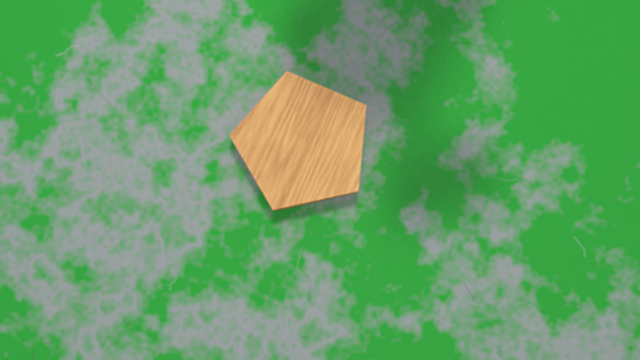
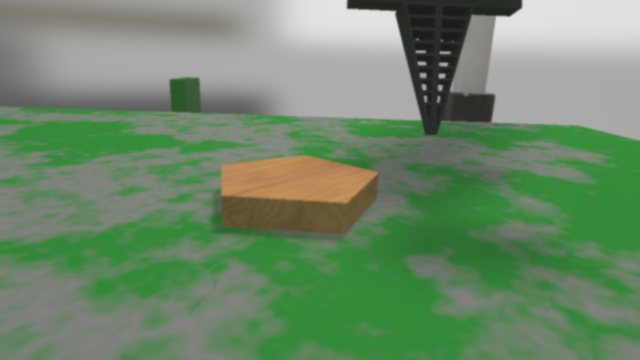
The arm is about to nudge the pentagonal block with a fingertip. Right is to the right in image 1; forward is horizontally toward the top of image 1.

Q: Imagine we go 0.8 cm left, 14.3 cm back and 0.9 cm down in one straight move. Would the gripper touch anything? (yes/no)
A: no
